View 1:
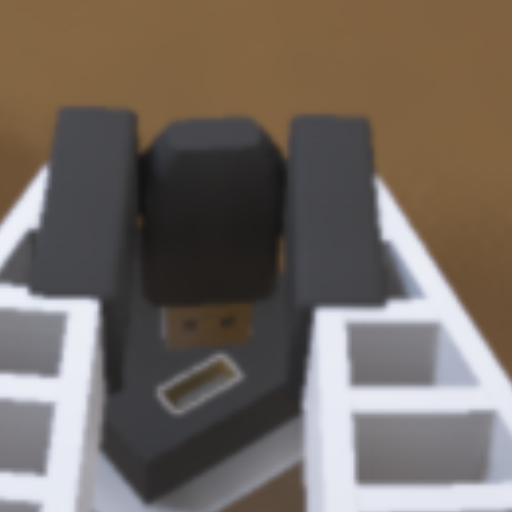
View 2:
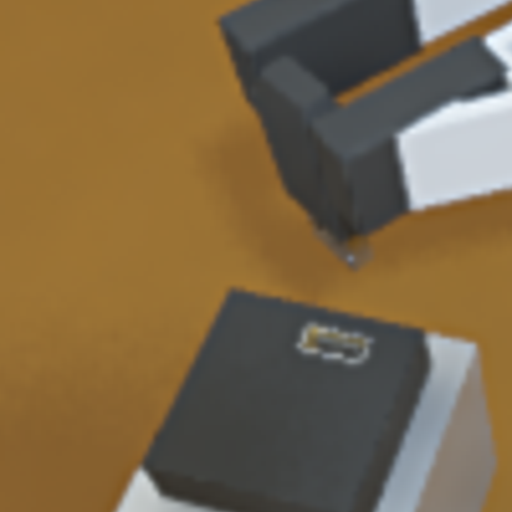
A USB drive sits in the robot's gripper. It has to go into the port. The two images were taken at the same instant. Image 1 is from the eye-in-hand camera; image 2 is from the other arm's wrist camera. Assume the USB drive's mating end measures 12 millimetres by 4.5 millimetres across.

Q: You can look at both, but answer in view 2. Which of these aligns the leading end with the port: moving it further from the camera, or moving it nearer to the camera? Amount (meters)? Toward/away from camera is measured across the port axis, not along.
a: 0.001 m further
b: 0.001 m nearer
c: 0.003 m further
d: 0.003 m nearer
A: d
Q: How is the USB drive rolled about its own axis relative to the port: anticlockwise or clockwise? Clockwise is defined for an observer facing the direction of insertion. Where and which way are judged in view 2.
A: clockwise
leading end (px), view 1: (206, 334)
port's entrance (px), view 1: (199, 384)
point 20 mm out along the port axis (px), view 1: (201, 308)
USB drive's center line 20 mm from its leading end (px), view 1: (209, 244)
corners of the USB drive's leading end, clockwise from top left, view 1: (162, 325), (246, 319), (250, 344), (165, 349)
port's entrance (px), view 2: (335, 344)
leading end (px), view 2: (344, 246)
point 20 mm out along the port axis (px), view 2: (313, 283)
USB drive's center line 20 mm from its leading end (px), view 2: (321, 172)
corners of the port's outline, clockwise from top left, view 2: (310, 327), (369, 340), (360, 360), (300, 347)
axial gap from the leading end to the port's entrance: 0.024 m
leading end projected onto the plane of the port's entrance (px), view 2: (366, 321)
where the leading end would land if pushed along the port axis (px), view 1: (203, 423)
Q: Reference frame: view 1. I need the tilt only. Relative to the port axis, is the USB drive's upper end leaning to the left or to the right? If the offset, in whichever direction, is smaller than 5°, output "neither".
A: neither
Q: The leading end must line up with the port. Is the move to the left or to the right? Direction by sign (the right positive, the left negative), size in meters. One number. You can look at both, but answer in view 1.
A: -0.001
